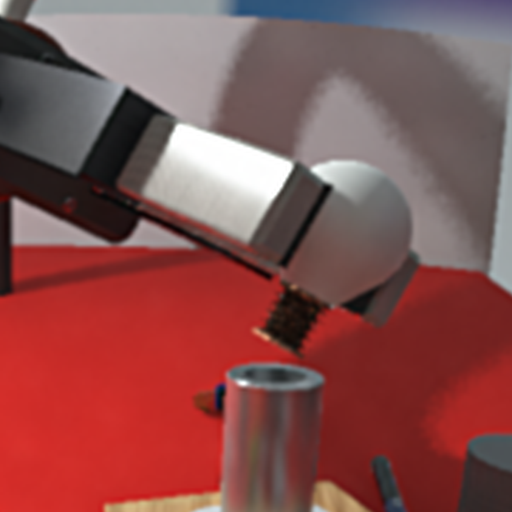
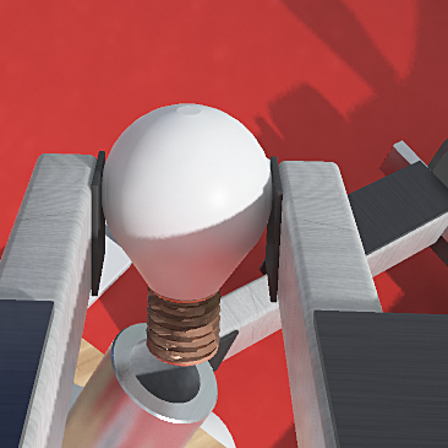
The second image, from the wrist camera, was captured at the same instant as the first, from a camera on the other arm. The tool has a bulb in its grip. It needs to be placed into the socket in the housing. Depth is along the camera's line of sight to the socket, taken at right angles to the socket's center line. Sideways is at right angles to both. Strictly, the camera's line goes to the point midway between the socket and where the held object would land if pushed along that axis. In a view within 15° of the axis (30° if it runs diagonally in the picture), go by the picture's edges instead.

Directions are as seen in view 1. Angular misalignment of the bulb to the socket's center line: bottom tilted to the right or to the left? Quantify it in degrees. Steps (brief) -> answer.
Bottom at (277, 345)
30 mm back along its center line: (341, 233)
If it were straight, that would be at (285, 217)
The difference has a component of 56.9 px to the right
At about 4.45 px/mm, that's 56.9 / 4.45 = 12.8 mm
Its top leans asin(12.8 / 30) = 25° that way, so its bottom points to the left
=> 25° left

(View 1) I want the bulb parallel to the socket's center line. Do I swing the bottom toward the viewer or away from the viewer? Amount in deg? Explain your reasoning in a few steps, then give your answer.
If it were straight, the bulb would be seen about 77° from end-on
It's seen about 89° from end-on
Its top leans 89 - 77 = 12° away from the viewer, so its bottom points toward the viewer
=> 12° away
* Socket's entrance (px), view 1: (275, 375)
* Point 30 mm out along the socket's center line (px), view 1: (284, 248)
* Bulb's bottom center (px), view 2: (182, 345)
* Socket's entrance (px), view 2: (165, 369)
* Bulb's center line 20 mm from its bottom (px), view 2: (185, 250)
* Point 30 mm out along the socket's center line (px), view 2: (238, 261)
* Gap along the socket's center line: 7.1 mm
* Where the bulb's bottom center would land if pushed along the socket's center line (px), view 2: (166, 369)
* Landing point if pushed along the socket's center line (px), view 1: (275, 375)
